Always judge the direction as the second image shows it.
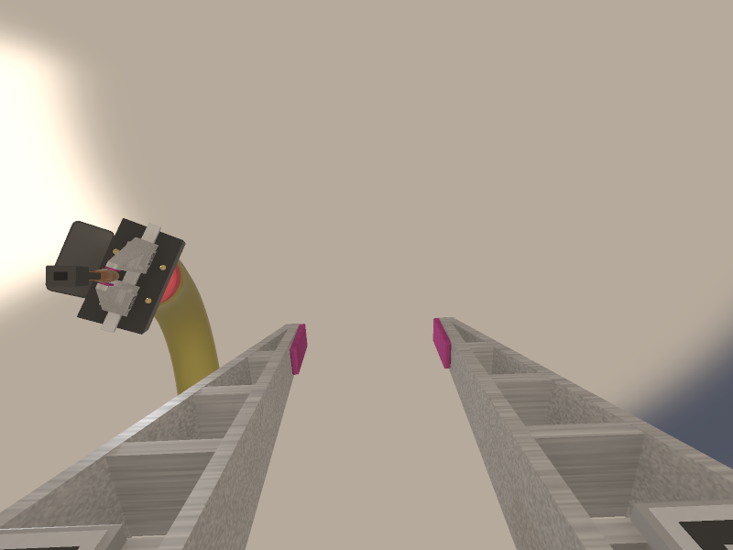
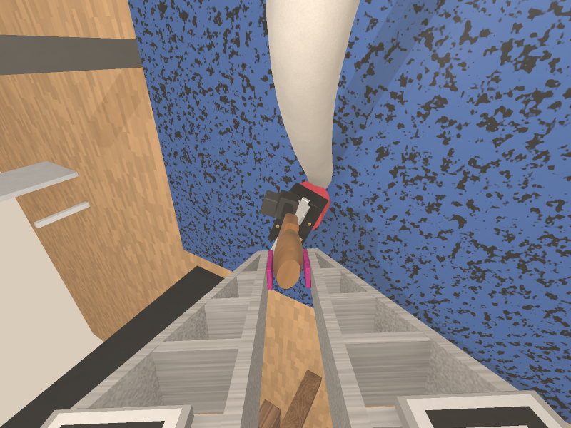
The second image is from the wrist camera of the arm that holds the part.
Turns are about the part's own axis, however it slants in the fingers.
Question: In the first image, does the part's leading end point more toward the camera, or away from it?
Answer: toward

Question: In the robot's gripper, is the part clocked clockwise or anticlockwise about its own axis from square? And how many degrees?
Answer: clockwise, 20°

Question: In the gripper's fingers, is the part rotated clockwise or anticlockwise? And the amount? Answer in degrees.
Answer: clockwise, 20°
